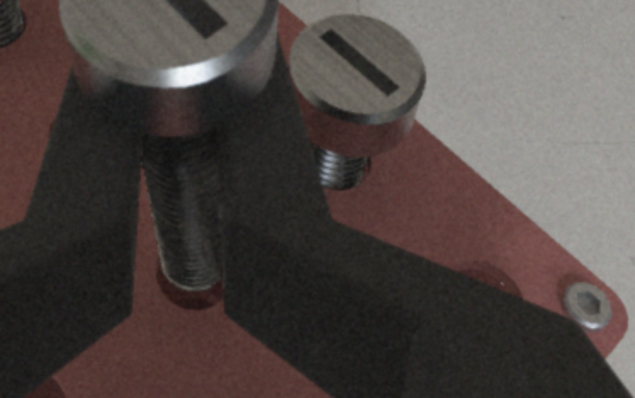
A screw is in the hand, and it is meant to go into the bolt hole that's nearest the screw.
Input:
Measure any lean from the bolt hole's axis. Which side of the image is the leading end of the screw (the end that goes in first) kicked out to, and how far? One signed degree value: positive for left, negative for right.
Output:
-2.9°
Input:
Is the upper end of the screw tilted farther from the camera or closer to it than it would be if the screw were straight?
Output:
closer
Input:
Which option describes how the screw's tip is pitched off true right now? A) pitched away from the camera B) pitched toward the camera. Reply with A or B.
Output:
A
